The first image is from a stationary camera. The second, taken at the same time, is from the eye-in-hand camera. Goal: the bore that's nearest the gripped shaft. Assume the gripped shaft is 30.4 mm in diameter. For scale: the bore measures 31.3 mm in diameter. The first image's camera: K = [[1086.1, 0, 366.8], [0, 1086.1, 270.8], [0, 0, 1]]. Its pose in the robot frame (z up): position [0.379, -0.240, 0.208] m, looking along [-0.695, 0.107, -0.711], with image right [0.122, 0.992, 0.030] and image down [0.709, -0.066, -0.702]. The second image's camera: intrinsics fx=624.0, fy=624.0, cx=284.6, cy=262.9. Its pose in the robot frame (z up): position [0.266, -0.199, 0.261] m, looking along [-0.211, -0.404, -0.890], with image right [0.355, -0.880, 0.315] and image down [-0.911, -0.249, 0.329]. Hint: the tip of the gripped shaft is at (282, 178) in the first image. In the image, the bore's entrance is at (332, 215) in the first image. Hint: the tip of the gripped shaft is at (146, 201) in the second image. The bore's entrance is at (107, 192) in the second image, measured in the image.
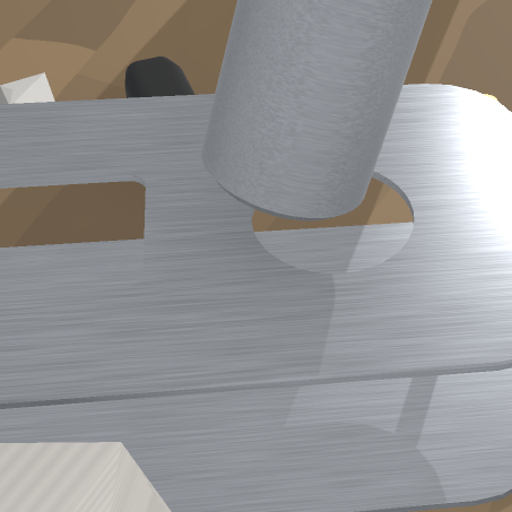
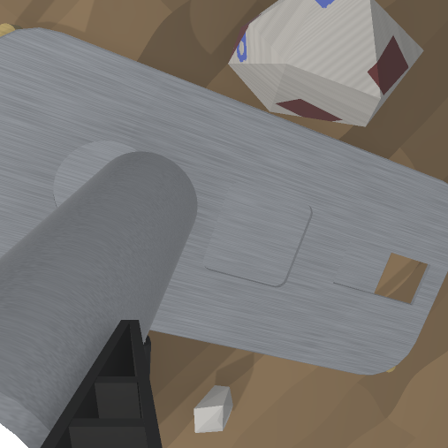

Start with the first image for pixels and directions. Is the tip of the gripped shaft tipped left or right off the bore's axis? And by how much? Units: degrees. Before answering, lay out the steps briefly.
Tip at (282, 178)
30 mm back along its center line: (326, 27)
If it were straight, that would be at (277, 36)
The difference has a component of 49.0 px right
At about 6.12 px/mm, that's 49.0 / 6.12 = 8.0 mm
Its tail end leans asin(8.0 / 30) = 15° that way, so its tip points left
Answer: Left, 15 degrees

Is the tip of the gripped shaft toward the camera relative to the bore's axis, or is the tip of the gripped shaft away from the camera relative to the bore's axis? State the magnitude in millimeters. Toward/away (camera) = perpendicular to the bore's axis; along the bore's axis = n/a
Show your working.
The first image: tip at (282, 178), bore at (332, 215)
The second image: tip at (146, 201), bore at (107, 192)
Let g be the gap along the axis, d the offset away from the first image's camera, and s the offset to the right in the first image
s ≈ -9.4 mm
In the first image it looks 6.6 mm out along the axis: 0.74 g + 0.67 d + 0.02 s = 6.6
In the second image it looks 5.1 mm out along the axis: 0.23 g + 0.79 d - 0.56 s = 5.1
Solving: g = 12.7 mm, d = -3.9 mm
Answer: Toward, 3.9 mm

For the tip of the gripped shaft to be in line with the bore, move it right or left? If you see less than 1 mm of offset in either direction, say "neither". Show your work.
Tip at (282, 178), bore at (332, 215)
Gap along the axis ≈ 12.8 mm
Pushed straight in, it lands at (283, 230)
Its miss has a component of 49.2 px left
Scale that way ≈ 5.24 px/mm
Offset = 49.2 / 5.24 = 9.4 mm
Answer: Right

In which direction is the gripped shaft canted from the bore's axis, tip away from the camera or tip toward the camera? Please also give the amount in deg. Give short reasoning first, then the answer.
If it were straight, the gripped shaft would be seen about 50° from end-on
It's seen about 61° from end-on
Its tail end leans 61 - 50 = 11° away from the camera, so its tip points toward the camera
Answer: Toward, 11 degrees
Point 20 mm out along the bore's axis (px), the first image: (333, 133)
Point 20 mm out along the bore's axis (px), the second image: (112, 208)
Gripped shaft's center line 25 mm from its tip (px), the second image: (126, 229)
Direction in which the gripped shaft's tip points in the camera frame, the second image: [0.00, -0.38, 0.93]
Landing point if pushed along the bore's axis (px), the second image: (141, 191)

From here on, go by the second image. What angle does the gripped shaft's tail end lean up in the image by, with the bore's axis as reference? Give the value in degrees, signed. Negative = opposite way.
-2

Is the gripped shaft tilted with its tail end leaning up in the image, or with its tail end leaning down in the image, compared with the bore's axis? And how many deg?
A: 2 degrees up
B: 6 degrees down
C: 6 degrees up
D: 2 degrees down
D

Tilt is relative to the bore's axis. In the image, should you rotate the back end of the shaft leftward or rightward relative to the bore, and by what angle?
Rightward, 18°

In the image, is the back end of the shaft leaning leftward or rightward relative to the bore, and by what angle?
Leftward, 18°
